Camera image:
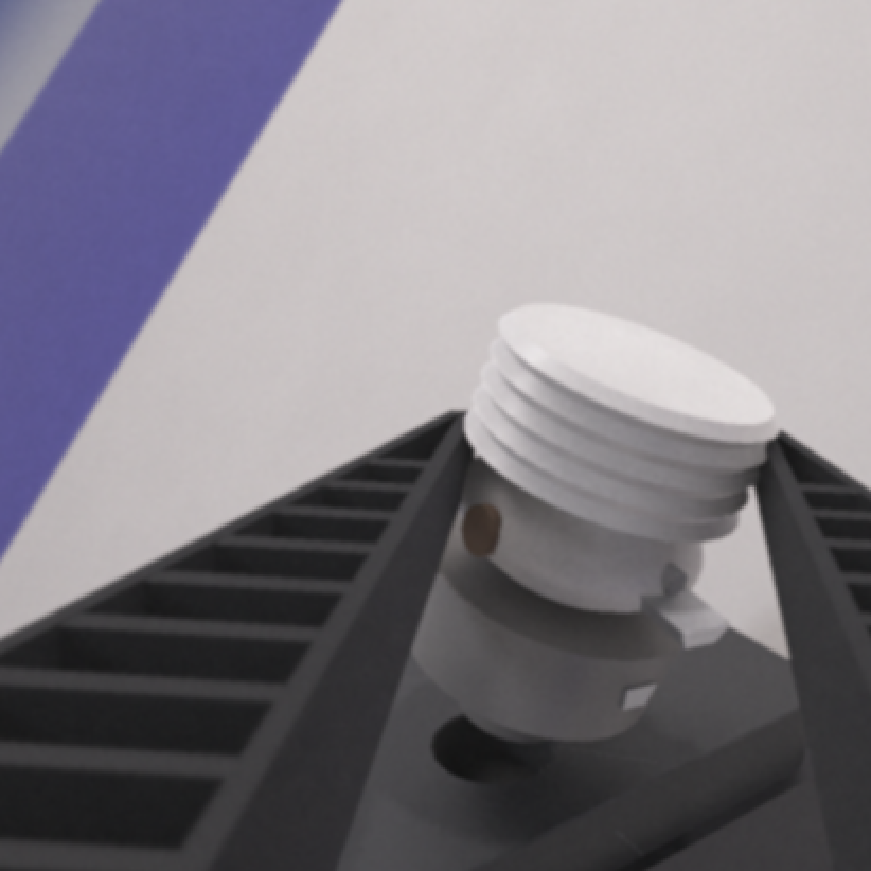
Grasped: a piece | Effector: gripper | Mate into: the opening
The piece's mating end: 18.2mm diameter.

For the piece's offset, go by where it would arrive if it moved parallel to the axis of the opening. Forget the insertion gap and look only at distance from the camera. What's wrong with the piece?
Too far from the camera.

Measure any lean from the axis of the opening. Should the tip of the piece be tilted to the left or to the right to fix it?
The tip should be tilted to the right.

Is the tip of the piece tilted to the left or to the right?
The tip is tilted to the left.

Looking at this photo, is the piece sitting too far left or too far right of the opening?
It's sitting too far right.

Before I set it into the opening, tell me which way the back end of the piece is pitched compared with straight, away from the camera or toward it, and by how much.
Toward the camera by 2°

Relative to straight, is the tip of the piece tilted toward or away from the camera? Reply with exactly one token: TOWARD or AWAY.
AWAY
